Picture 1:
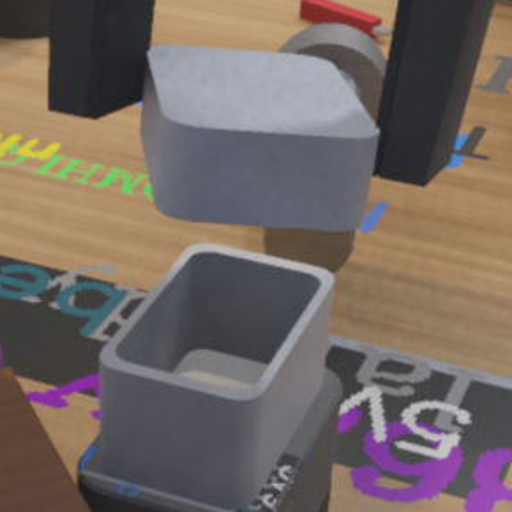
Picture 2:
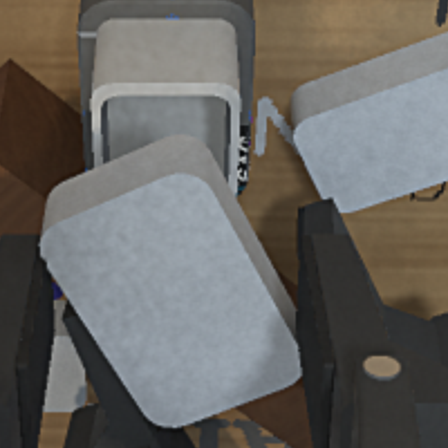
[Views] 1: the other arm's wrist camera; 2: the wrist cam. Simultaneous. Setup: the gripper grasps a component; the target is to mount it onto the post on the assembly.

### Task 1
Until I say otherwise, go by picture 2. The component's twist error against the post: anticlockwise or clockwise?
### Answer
The twist error is anticlockwise.

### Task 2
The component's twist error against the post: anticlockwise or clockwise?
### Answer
The twist error is anticlockwise.

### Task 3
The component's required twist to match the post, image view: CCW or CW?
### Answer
CW

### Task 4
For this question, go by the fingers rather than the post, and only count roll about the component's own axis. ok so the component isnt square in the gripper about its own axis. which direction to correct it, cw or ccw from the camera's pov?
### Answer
cw

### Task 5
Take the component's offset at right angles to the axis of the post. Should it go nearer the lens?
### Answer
No

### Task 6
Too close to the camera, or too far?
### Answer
Too close.

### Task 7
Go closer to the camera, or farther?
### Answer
Farther.

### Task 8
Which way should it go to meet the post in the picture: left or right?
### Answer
Left

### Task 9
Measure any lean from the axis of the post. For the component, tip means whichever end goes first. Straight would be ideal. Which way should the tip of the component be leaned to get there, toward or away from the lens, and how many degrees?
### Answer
Toward the lens, 9°

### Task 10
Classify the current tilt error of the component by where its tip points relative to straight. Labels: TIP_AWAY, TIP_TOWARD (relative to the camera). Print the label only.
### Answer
TIP_AWAY

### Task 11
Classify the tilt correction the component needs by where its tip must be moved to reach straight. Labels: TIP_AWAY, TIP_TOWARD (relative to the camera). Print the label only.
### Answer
TIP_TOWARD
